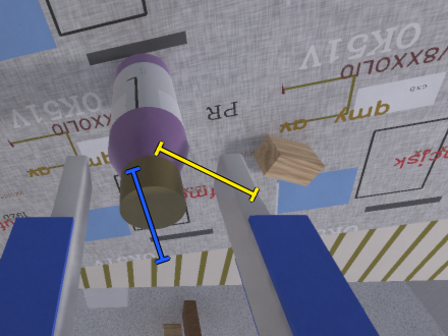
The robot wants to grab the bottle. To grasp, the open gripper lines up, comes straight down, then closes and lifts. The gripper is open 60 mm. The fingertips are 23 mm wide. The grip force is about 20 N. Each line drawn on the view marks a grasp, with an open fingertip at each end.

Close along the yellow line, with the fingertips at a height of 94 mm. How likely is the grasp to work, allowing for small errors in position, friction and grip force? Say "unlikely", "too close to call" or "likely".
unlikely
